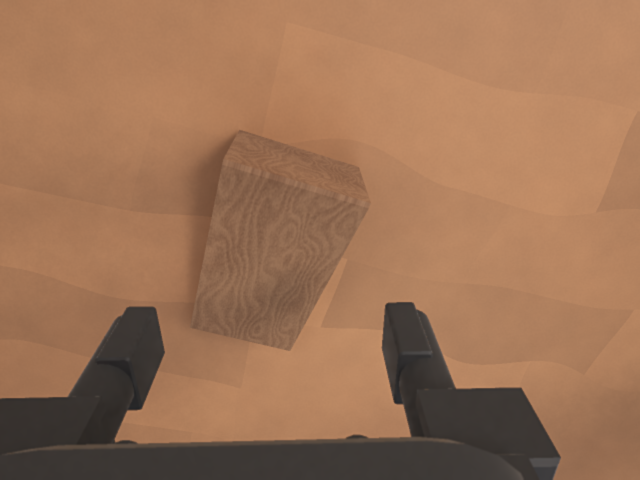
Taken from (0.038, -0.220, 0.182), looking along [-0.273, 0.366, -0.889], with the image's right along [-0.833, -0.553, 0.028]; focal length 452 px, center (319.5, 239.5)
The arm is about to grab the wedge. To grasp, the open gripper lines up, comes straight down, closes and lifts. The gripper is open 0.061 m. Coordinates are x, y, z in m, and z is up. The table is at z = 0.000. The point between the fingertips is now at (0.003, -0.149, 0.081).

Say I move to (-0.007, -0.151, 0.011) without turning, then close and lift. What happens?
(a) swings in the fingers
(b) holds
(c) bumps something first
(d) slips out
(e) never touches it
c
